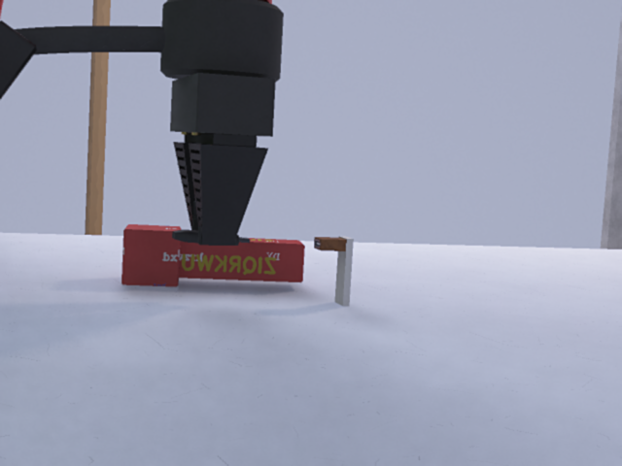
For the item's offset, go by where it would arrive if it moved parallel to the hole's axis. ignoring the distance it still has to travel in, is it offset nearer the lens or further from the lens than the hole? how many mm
further from the lens, 12 mm
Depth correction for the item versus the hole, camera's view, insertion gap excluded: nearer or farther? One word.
nearer
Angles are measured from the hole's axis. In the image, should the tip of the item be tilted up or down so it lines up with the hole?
up
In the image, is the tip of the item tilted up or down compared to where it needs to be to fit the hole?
down
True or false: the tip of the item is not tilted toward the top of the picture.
True
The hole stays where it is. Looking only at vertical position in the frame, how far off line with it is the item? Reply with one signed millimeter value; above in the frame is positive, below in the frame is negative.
+1 mm
